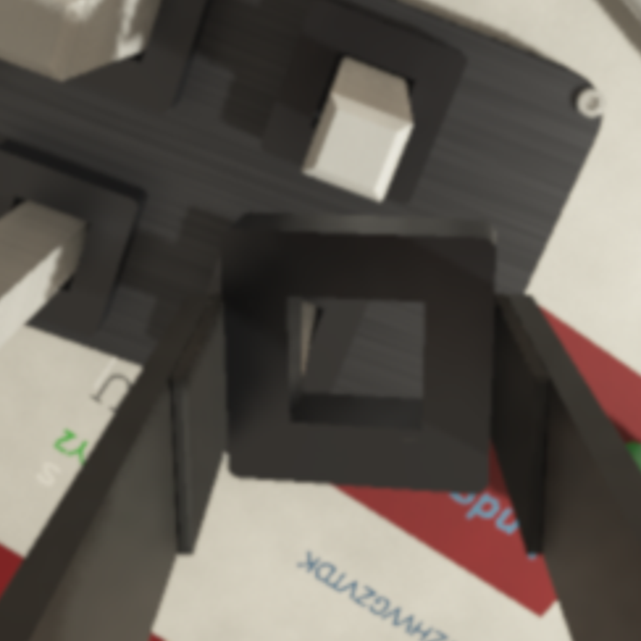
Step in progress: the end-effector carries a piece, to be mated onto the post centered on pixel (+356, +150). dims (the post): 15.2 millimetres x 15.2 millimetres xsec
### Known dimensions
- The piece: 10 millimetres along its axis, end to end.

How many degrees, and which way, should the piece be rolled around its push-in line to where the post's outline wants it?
21° clockwise.

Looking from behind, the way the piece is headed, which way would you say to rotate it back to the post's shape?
Clockwise.

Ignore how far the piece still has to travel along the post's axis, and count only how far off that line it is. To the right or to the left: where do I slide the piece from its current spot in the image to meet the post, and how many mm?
To the left, 3.6 mm

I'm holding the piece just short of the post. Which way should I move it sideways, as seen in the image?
Left.

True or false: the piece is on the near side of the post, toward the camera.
False

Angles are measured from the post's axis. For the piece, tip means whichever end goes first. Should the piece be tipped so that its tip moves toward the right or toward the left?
Its tip should move toward the left.
